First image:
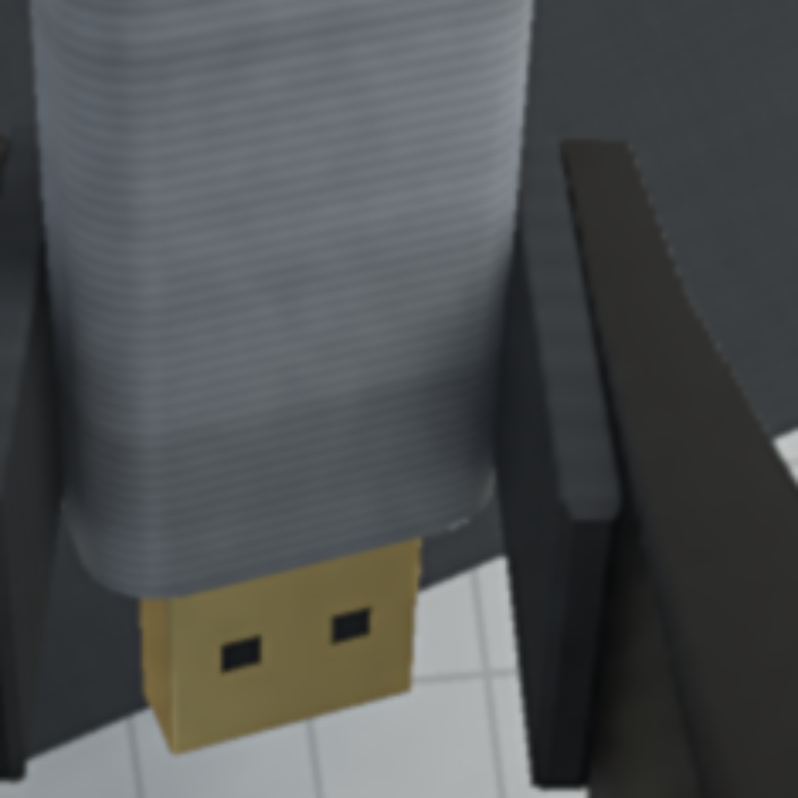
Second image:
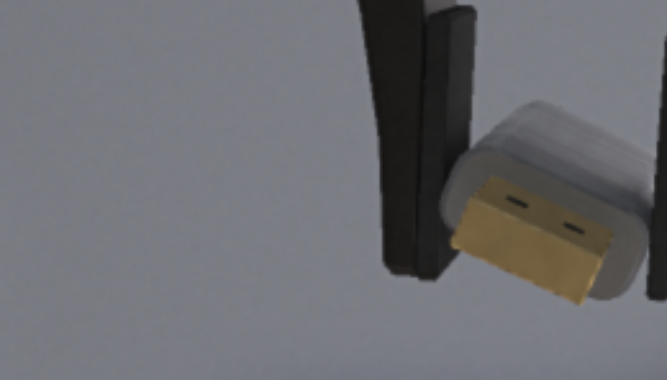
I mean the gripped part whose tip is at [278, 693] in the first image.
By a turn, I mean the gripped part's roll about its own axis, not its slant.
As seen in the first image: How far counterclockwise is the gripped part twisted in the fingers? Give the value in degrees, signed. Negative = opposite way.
20.5
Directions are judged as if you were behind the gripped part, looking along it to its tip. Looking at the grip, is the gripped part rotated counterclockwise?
Yes
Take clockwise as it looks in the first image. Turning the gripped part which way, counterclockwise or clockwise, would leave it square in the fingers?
Clockwise
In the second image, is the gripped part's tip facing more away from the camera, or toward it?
Toward
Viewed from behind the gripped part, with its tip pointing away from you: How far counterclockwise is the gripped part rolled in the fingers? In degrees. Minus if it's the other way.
20.5
